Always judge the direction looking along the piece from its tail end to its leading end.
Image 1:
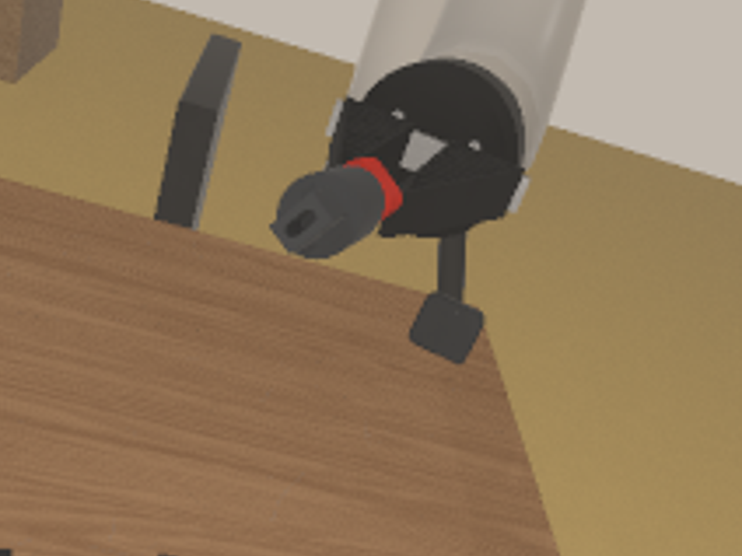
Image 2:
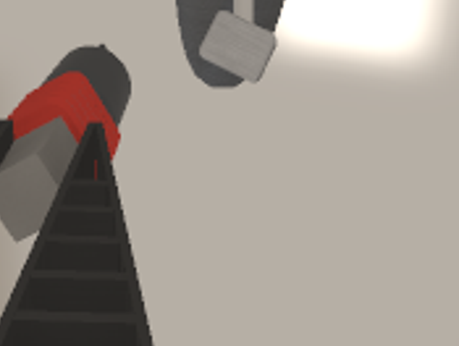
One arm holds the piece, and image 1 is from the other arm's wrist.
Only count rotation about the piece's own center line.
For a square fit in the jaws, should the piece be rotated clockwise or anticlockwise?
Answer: Clockwise
